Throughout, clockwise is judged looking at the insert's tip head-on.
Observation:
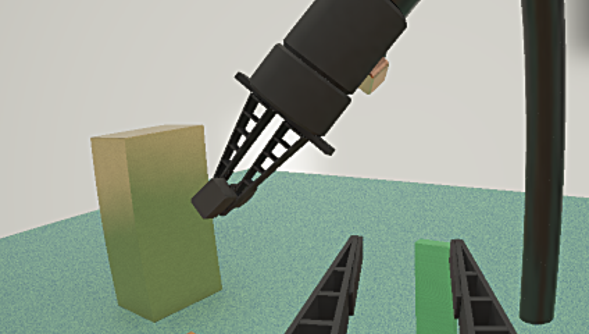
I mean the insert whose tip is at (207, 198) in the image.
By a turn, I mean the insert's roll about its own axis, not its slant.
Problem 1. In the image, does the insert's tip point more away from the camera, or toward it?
Toward

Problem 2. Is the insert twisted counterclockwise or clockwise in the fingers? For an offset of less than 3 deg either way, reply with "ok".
Clockwise

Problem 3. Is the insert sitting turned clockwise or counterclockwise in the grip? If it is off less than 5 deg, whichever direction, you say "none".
Clockwise
